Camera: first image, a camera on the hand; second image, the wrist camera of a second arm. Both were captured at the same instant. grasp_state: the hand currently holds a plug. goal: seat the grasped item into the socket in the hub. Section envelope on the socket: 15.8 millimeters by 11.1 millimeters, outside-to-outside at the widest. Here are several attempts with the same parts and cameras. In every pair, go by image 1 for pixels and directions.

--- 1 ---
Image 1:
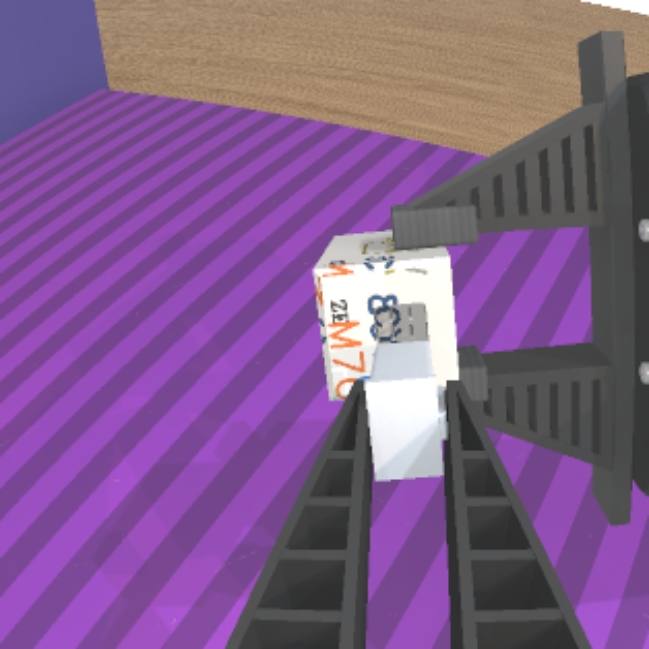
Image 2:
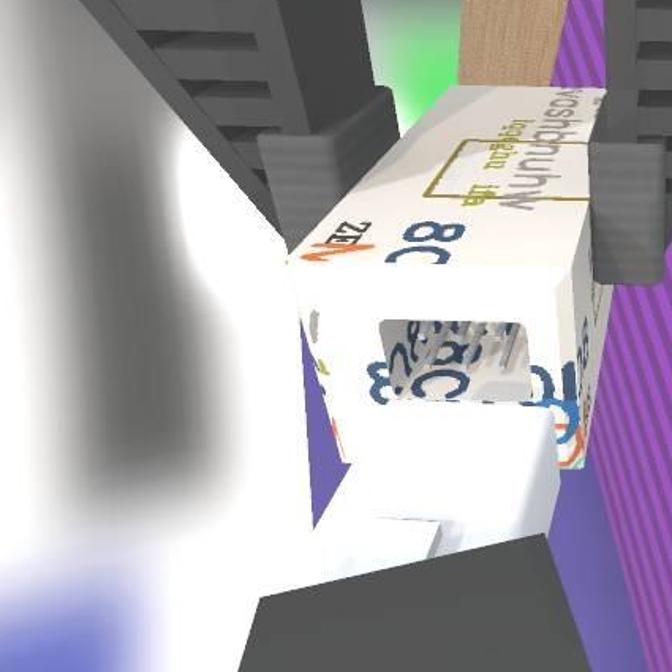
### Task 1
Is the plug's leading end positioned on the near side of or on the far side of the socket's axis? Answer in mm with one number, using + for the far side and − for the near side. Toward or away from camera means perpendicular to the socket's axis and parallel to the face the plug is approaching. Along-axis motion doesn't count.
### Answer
5.1
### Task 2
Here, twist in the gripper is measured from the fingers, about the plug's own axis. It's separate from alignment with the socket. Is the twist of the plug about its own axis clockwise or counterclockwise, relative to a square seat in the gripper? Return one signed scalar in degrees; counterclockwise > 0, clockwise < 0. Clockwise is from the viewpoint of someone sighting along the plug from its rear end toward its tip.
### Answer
5
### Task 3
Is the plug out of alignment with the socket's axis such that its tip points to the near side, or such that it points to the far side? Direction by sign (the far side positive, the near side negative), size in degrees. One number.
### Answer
2
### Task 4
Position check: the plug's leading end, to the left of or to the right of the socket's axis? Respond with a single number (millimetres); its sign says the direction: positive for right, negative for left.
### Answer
0.2
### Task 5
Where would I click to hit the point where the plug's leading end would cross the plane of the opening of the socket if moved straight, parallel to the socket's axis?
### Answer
(404,362)
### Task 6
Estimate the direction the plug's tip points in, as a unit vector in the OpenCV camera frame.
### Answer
[0.00, -0.29, 0.96]

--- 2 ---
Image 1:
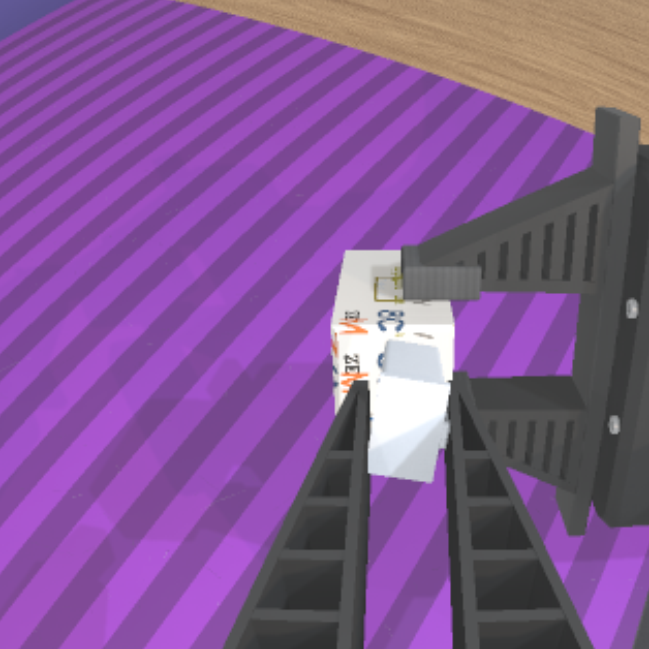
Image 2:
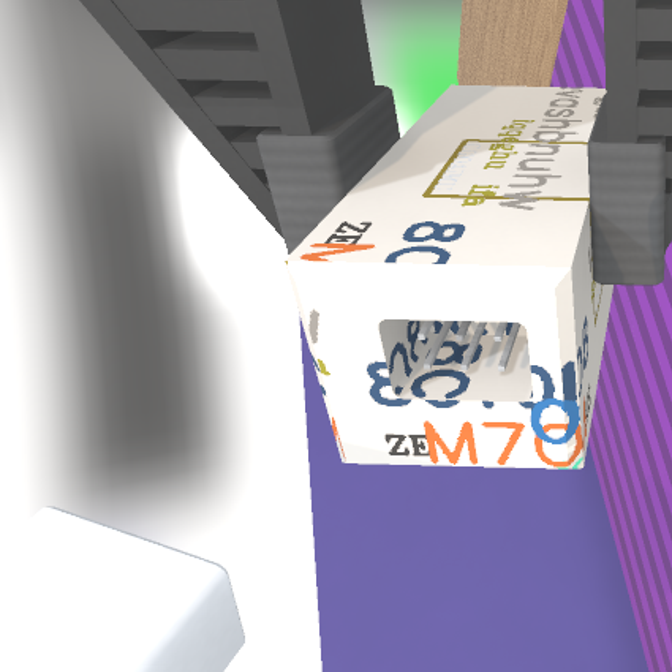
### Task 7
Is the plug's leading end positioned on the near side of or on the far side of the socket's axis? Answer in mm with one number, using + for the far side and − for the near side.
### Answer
-16.6
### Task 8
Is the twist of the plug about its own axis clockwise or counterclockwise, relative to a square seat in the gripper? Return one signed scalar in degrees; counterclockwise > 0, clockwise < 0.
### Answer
-9
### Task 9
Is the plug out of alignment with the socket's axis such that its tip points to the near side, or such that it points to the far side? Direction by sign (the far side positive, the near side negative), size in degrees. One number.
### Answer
12
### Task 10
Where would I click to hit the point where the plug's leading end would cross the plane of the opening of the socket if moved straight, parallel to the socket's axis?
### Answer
(404,328)
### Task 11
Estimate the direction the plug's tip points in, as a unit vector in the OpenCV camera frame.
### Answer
[0.00, -0.29, 0.96]

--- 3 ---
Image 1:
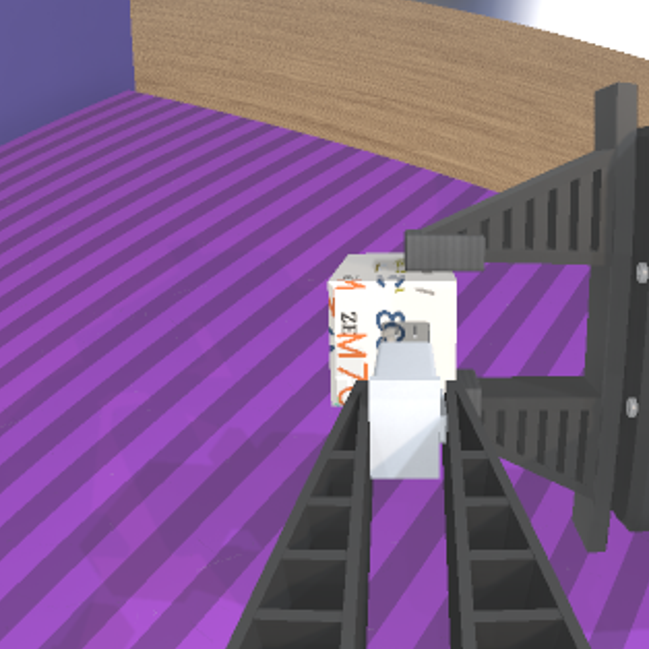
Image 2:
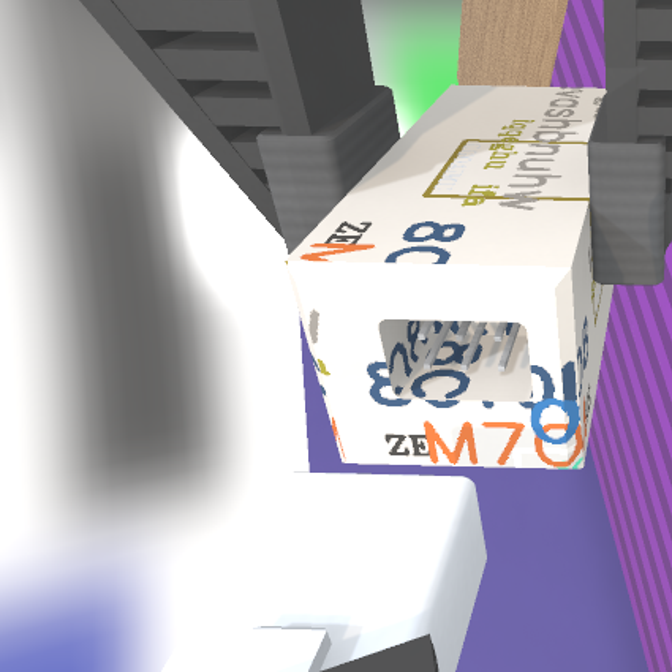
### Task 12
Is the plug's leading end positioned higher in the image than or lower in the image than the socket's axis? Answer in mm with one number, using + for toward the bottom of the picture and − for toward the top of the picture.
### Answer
0.0
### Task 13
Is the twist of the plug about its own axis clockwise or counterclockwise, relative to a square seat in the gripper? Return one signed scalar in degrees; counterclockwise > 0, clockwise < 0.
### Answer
0
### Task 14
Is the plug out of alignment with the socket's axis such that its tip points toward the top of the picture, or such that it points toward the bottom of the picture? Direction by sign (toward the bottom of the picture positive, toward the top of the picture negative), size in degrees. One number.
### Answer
0
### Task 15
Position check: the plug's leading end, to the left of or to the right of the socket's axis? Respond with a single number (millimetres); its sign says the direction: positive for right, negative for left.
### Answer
0.0
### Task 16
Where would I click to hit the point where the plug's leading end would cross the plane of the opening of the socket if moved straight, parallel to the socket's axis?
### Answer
(405,355)
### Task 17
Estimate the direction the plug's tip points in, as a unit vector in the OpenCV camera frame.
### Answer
[0.00, -0.29, 0.96]

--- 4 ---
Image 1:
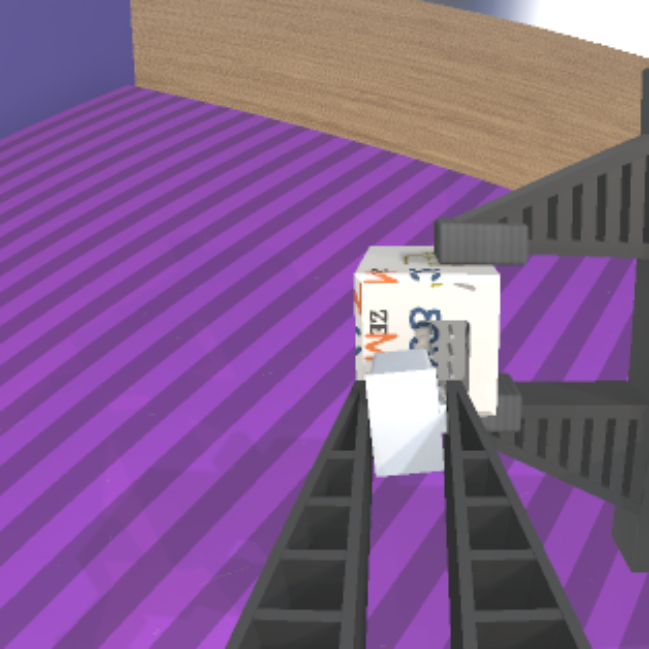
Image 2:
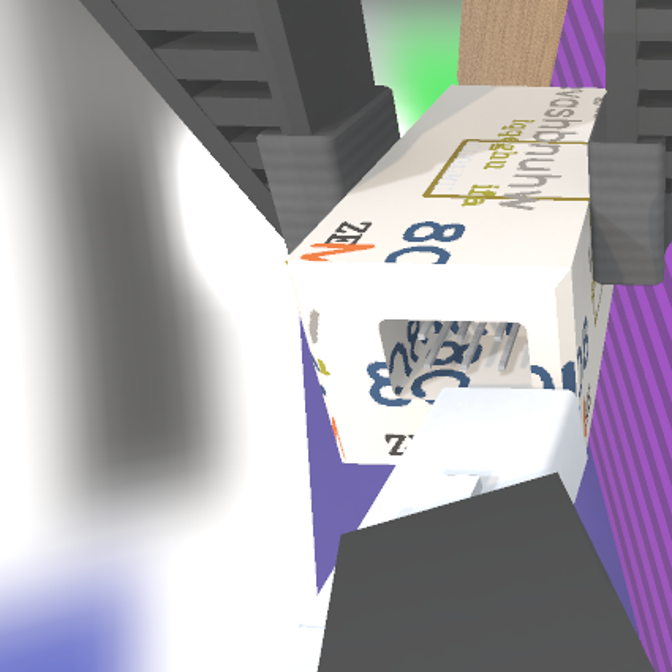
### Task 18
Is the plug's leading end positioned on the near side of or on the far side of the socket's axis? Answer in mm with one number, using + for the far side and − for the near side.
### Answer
5.3
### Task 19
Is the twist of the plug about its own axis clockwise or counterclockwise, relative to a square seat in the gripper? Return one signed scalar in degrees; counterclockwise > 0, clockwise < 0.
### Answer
5
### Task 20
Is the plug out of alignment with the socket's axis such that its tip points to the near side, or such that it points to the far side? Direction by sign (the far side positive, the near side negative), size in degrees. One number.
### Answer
6
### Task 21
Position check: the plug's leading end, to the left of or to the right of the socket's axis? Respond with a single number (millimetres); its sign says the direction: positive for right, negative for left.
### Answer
-8.2
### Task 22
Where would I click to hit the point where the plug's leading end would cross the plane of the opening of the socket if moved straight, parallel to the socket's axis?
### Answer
(403,386)
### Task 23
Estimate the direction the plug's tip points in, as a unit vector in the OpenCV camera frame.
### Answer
[-0.02, -0.20, 0.98]

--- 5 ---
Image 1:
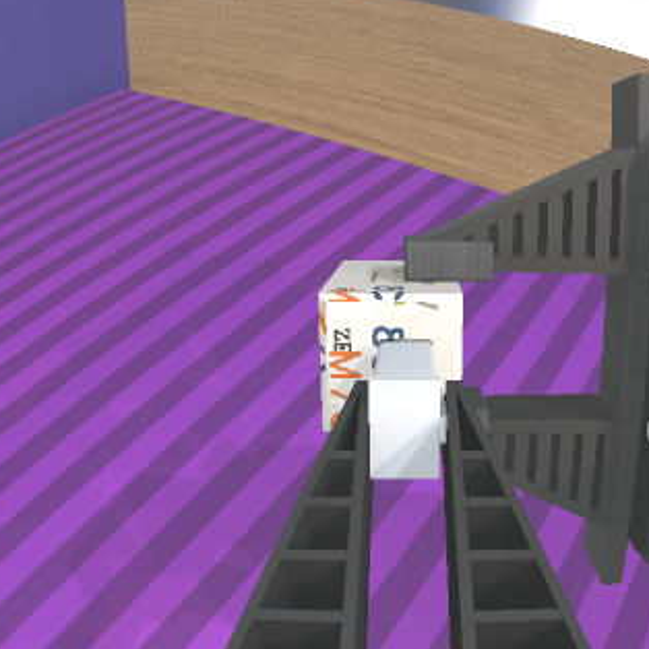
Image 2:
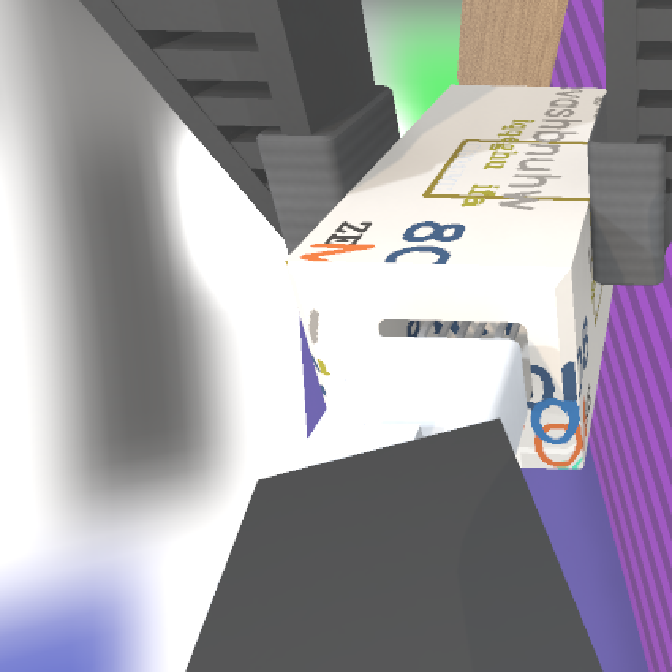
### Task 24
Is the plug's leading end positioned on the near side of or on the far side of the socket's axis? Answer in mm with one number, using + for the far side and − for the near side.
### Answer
0.0
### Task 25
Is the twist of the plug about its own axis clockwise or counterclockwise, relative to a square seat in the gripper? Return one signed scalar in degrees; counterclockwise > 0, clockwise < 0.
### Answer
0
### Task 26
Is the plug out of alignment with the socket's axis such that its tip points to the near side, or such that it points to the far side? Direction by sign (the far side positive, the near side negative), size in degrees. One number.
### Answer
0
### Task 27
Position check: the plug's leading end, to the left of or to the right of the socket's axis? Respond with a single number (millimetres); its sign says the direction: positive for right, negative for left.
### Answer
0.0
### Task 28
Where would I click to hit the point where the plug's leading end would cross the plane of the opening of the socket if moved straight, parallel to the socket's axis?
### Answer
(405,376)
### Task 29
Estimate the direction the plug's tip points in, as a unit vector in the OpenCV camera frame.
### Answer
[0.00, -0.29, 0.96]
